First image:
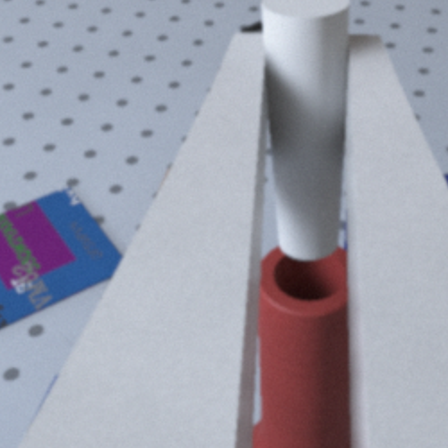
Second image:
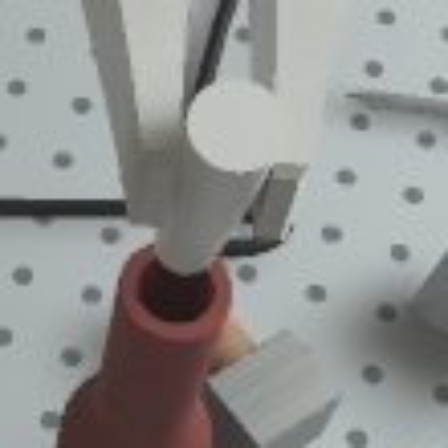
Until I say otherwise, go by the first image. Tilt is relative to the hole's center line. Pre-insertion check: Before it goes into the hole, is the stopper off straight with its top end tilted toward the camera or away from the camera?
Its top end is tilted 9.3° away from the camera.
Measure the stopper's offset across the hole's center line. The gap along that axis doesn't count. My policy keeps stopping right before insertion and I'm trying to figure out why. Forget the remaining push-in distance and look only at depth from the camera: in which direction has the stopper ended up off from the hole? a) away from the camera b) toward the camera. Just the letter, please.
b
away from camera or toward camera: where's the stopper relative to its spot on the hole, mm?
toward camera, 2.4 mm
